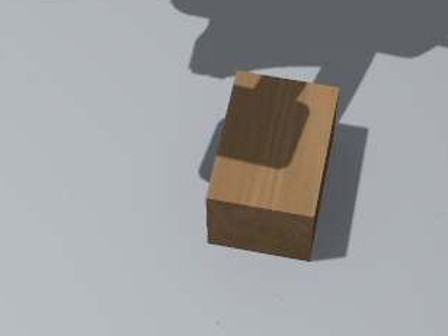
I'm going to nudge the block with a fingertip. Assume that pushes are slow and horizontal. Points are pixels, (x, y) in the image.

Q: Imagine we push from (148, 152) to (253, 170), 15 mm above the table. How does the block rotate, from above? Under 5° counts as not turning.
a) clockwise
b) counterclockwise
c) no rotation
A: c

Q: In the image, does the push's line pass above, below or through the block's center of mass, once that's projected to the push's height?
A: Through it

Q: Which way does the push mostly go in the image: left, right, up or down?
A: right
